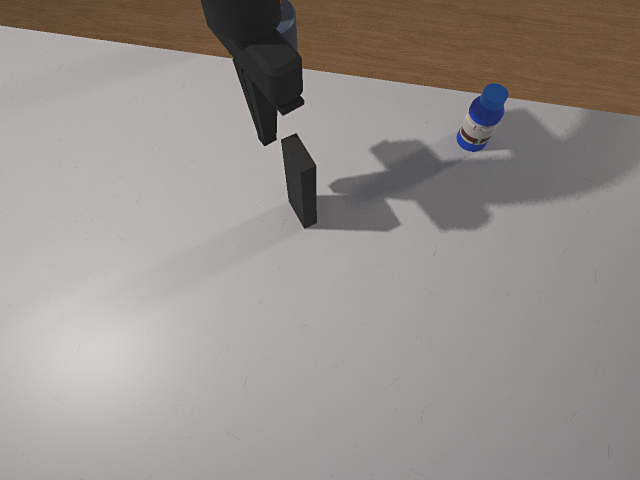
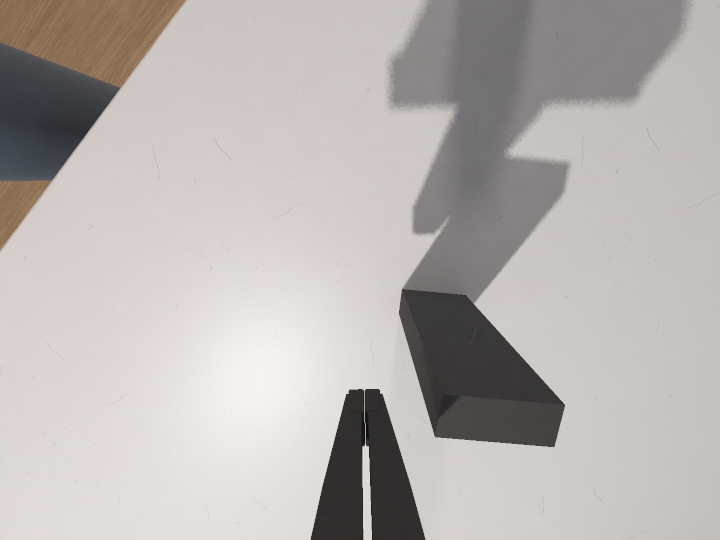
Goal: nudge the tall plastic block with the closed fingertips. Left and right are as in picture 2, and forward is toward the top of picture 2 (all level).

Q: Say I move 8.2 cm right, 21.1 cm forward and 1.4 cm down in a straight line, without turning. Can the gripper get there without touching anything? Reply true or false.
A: true
